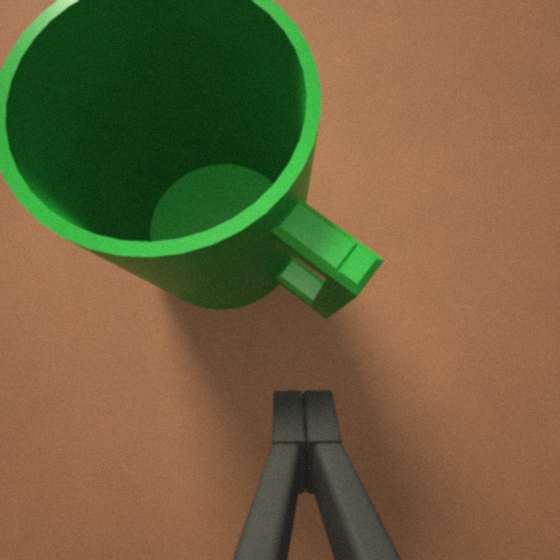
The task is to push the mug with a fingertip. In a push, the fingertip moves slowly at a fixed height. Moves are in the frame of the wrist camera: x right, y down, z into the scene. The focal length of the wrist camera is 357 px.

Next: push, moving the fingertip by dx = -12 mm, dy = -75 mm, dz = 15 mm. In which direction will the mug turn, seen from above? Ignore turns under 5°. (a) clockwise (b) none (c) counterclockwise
c
